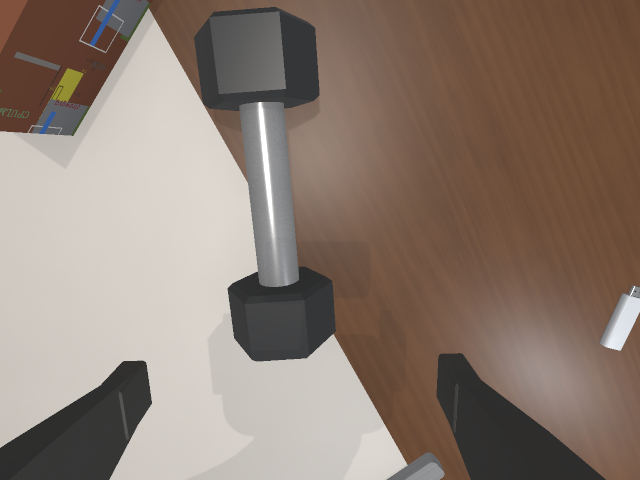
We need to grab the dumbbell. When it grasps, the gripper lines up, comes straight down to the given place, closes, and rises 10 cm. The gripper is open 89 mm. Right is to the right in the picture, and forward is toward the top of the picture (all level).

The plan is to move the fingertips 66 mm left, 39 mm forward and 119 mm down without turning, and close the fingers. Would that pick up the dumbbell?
No

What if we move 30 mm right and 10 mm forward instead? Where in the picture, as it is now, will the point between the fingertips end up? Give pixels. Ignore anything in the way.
(391, 349)

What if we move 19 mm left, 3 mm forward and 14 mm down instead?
(241, 348)

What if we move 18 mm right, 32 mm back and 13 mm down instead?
(345, 437)

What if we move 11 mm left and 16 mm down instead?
(266, 353)

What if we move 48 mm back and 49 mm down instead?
(301, 409)

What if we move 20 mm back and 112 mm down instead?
(306, 301)

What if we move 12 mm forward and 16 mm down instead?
(295, 319)
